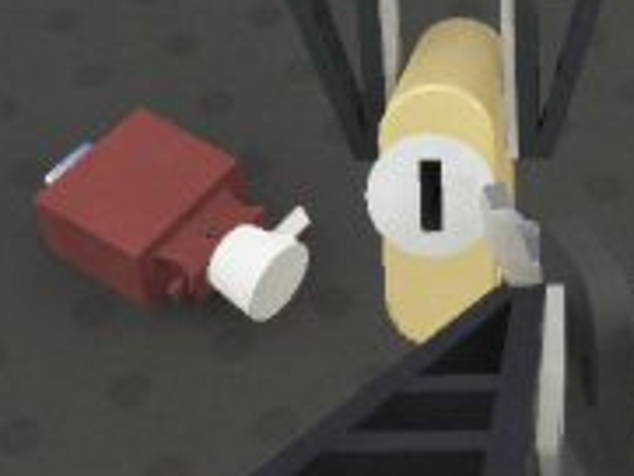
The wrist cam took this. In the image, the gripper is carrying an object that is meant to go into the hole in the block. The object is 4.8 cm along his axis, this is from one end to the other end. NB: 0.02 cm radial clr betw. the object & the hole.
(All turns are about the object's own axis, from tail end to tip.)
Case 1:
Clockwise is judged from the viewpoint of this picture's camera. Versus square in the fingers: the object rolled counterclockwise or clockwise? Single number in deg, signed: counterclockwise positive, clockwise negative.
3
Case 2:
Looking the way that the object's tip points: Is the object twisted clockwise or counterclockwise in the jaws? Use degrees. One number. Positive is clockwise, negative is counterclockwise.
-3
